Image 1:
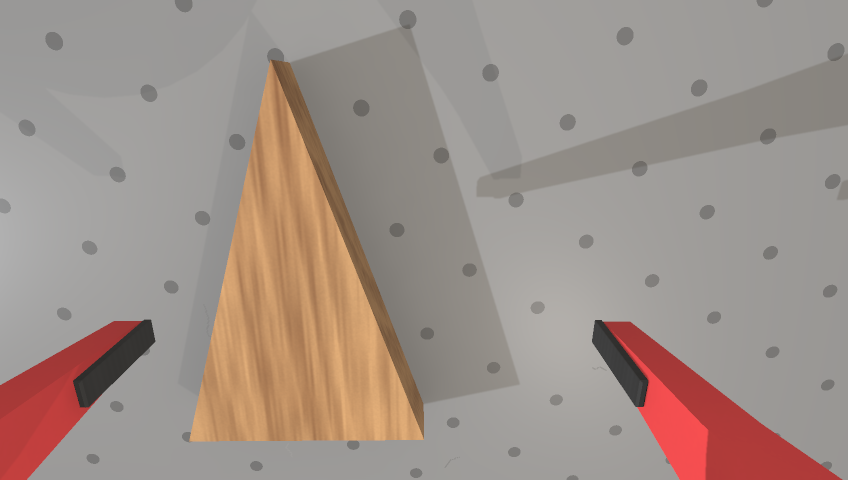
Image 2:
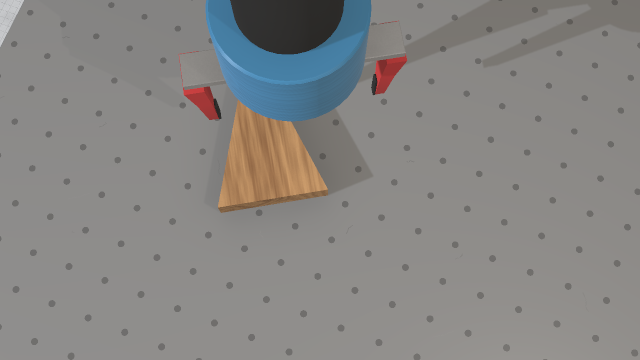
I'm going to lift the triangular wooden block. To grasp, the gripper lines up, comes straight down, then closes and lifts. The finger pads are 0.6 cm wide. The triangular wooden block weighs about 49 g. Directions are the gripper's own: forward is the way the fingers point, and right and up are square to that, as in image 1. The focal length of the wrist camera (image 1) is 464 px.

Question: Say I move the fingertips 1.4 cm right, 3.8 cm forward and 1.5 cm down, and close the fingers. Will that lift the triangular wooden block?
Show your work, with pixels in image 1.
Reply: Open fingertips: (270, 311) and (588, 311)
Their height above the table: 0.7 cm
Way in: a finger hits the triangular wooden block at (255, 335).
Answer: No

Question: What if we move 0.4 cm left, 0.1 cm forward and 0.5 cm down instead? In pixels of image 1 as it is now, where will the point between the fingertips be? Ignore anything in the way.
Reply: (358, 346)

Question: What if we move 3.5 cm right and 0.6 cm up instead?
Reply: (524, 306)
